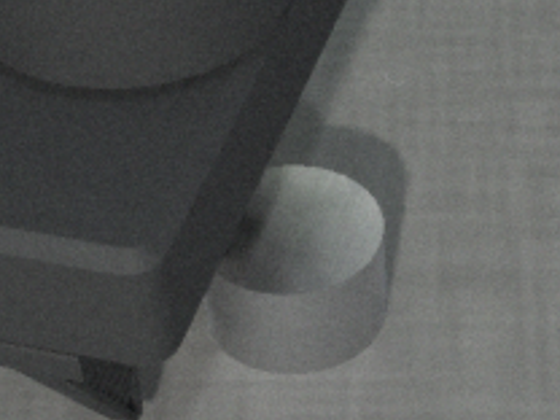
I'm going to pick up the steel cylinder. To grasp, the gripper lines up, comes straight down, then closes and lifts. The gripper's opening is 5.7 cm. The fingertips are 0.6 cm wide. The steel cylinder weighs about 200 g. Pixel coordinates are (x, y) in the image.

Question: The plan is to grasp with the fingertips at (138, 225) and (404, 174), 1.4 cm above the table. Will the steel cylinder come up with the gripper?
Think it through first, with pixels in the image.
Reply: Way in: clear.
The fingers overlap it by 0.9 cm from their tips.
They meet a corner or a slope.
That's too steep for friction to hold.
Answer: No.
